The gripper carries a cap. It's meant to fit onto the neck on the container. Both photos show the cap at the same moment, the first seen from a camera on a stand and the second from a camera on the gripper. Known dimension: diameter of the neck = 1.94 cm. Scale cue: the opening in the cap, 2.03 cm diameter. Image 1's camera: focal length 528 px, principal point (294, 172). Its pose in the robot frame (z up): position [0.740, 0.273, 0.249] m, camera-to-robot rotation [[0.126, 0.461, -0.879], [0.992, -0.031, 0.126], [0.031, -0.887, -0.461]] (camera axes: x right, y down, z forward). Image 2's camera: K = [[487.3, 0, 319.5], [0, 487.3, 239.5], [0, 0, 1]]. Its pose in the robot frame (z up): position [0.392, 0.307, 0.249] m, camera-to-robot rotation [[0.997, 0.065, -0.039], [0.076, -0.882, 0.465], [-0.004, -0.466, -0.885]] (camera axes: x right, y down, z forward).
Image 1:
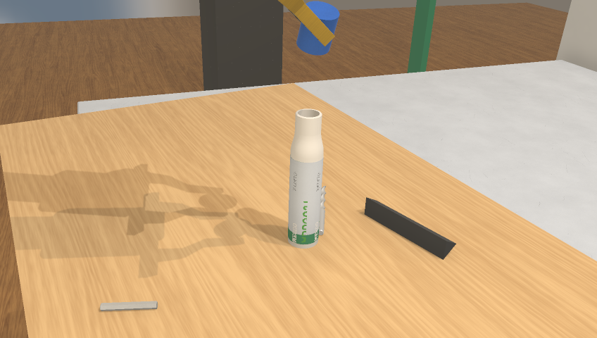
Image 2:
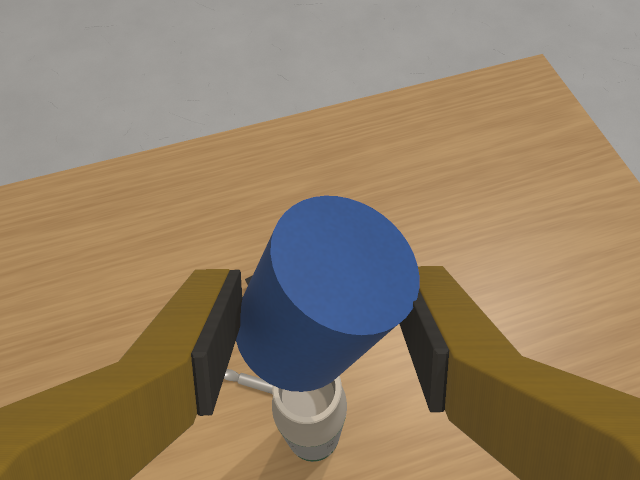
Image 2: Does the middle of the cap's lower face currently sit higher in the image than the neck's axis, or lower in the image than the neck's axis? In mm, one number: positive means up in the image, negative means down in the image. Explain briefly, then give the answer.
Bottom at (295, 330), neck at (306, 386)
Gap along the axis ≈ 48.9 mm
Pushed straight on, it lands at (303, 383)
Its miss has a component of 3.6 px up in the image
Scale that way ≈ 3.68 px/mm
Offset = 3.6 / 3.68 = 1.0 mm
Answer: +1.0

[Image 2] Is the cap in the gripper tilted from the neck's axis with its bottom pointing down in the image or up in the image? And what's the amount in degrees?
6° down

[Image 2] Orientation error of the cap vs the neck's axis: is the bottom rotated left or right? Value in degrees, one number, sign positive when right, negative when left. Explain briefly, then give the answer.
Bottom at (295, 330)
20 mm back along its center line: (331, 281)
If it were straight, that would be at (288, 290)
The difference has a component of 42.7 px right
At about 6.43 px/mm, that's 42.7 / 6.43 = 6.6 mm
Its tail end leans asin(6.6 / 20) = 19° that way, so its bottom points left
Answer: -19
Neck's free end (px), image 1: (308, 113)
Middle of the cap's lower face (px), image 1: (313, 45)
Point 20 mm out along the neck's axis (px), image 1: (310, 86)
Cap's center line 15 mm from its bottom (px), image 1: (318, 26)
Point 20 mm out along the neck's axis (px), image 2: (304, 370)
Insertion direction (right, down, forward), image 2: [0.00, 0.47, 0.88]
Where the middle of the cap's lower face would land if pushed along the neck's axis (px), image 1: (309, 112)
